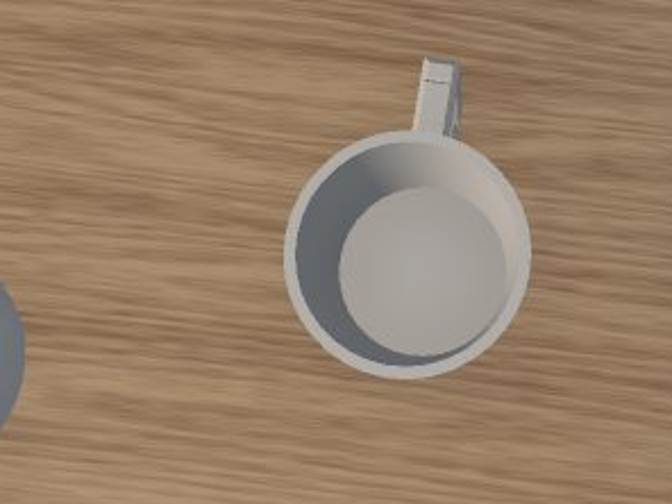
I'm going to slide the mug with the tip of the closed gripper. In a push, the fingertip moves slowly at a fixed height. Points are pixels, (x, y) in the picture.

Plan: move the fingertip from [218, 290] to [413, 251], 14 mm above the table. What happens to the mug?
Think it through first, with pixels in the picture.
In the picture, it goes mostly right.
The center of mass is at [420, 246]. Projected to the push's height, it's at [424, 252].
The push's line passes through the center of mass.
Pushing right, through the center of mass, slides it with almost no turn.
Answer: It slides along with almost no turn.
